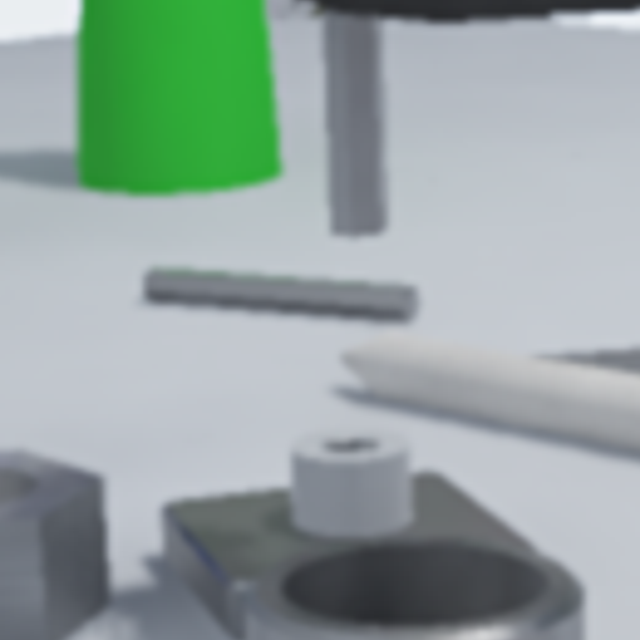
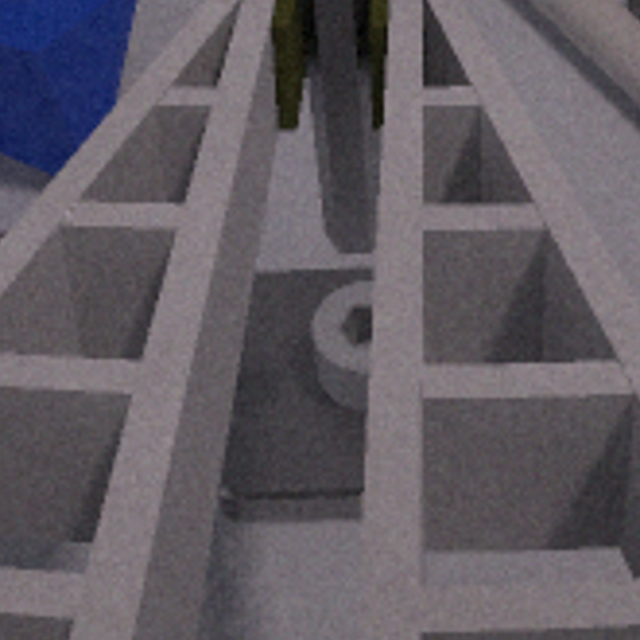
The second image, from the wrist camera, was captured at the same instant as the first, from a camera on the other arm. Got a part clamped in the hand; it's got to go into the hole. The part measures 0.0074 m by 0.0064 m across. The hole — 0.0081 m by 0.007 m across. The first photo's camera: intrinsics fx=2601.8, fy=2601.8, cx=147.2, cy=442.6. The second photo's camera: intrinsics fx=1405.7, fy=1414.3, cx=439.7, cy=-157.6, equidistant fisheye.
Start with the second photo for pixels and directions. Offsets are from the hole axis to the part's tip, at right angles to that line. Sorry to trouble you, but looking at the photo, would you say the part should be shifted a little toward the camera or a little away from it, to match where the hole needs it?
away
